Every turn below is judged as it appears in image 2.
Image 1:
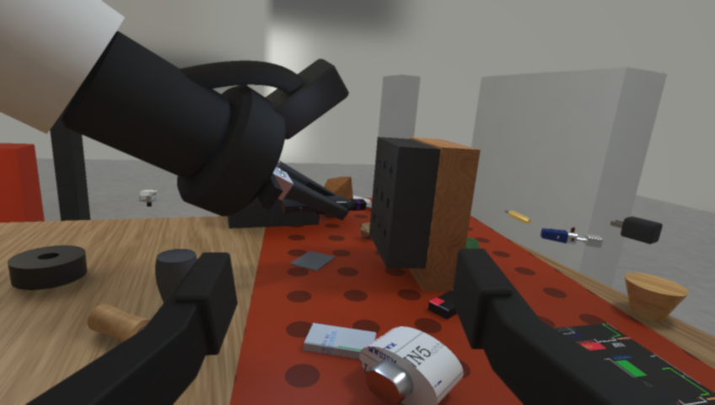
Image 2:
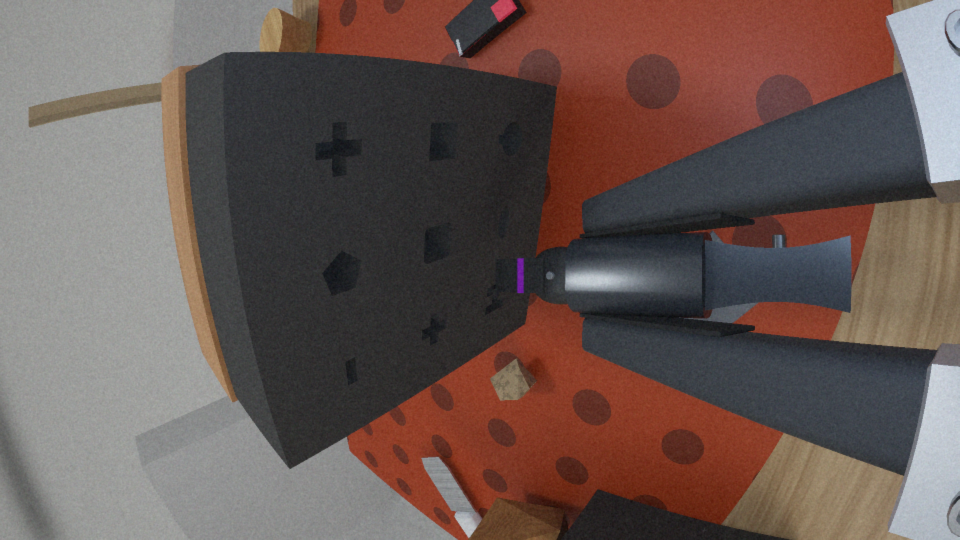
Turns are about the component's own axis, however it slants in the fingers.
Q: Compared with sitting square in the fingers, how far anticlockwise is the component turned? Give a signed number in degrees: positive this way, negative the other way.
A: 0
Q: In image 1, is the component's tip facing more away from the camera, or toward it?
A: Away
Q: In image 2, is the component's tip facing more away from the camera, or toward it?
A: Away
